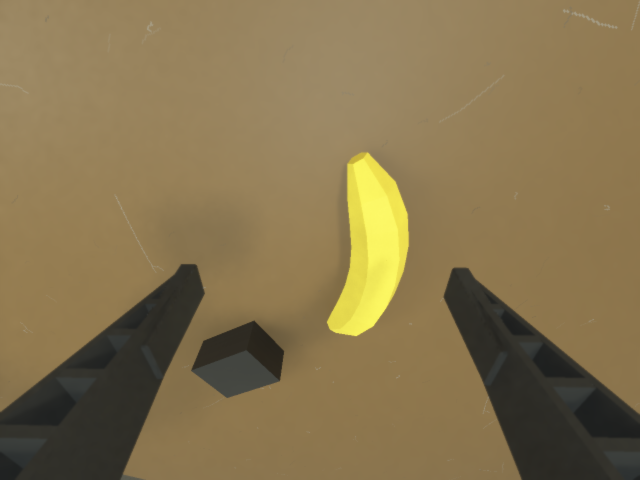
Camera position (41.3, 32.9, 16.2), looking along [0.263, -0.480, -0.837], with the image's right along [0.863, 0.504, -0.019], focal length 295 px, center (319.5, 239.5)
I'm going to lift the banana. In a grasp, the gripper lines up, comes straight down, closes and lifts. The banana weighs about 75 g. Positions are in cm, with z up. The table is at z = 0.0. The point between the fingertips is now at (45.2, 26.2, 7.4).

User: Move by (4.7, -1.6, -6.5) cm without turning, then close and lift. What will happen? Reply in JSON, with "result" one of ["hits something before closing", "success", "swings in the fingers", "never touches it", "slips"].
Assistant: {"result": "success"}

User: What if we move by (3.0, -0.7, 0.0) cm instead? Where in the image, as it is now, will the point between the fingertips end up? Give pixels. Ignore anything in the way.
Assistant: (375, 320)

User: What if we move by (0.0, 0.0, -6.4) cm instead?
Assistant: (324, 206)

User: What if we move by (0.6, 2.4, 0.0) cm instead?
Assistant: (372, 245)

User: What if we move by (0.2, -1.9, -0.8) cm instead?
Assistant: (305, 299)
